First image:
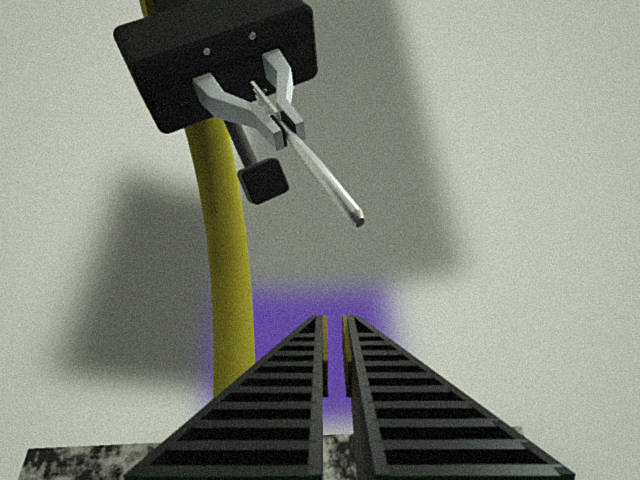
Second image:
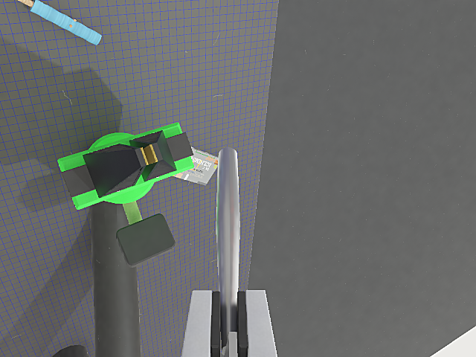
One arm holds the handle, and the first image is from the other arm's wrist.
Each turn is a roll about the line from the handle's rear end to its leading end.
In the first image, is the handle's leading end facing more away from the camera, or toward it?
toward

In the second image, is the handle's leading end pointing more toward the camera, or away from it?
away
